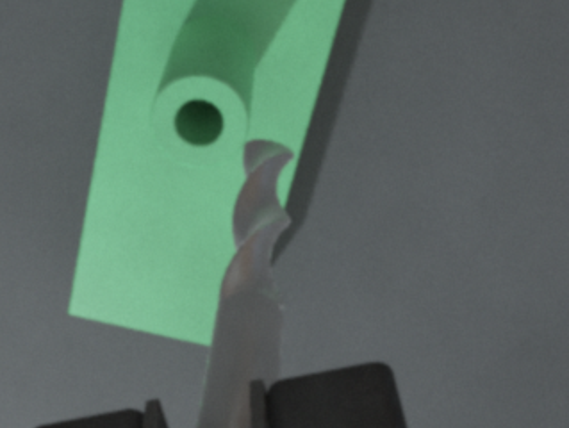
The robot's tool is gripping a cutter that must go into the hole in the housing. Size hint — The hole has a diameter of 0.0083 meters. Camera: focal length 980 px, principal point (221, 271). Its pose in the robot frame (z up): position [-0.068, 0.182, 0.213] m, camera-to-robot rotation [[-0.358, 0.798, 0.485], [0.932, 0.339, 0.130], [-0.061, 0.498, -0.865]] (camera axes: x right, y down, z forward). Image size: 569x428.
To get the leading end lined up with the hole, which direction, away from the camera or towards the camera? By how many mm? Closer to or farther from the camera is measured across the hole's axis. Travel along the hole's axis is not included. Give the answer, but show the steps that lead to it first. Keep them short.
Leading end at (269, 150), hole at (199, 122)
Gap along the axis ≈ 17.1 mm
Pushed straight in, it lands at (271, 110)
Its miss has a component of 21.9 px towards the camera
Scale that way ≈ 5.63 px/mm
Offset = 21.9 / 5.63 = 3.9 mm
=> 3.9 mm away

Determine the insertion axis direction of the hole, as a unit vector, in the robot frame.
[0.00, 0.00, -1.00]

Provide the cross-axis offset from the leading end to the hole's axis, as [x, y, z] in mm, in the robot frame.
[6.6, -10.4, 0.0]

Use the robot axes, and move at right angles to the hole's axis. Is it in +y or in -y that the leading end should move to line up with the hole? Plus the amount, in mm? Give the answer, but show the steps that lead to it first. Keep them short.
Move right ≈ -11.7 mm, along [-0.25, 0.97, 0.00]
Move away from the camera ≈ 3.9 mm, along [0.97, 0.25, 0.00]
y: -11.7 × 0.97 + 3.9 × 0.25 = -10.4 mm
=> 10.4 mm -y

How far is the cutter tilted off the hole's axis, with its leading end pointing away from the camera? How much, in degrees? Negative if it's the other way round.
-3

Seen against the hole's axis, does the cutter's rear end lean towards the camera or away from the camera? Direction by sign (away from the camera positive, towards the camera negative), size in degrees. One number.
+3

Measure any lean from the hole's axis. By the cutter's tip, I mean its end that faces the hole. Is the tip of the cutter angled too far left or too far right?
Too far right

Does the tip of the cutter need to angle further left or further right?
Further left

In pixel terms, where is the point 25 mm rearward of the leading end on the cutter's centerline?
(259, 234)

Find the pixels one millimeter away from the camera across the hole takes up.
5.6

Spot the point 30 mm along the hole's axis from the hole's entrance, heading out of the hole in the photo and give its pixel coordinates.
(182, 200)

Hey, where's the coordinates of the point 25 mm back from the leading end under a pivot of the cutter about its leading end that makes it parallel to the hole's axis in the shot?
(265, 226)
